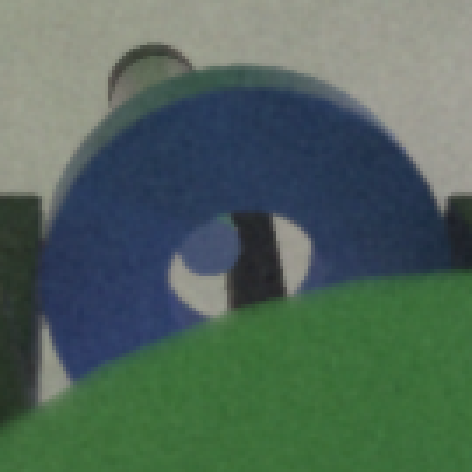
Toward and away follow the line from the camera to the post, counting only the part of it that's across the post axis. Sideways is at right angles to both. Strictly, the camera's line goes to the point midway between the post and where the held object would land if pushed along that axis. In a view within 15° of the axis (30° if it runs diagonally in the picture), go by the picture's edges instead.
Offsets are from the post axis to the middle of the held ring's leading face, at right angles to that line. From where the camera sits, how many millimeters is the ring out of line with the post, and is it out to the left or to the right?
2.4 mm, to the right

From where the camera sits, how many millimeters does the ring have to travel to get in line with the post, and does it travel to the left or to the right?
2.4 mm, to the left

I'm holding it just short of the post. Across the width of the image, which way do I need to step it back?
To the left.

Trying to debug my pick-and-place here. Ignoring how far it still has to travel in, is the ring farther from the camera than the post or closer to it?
Closer
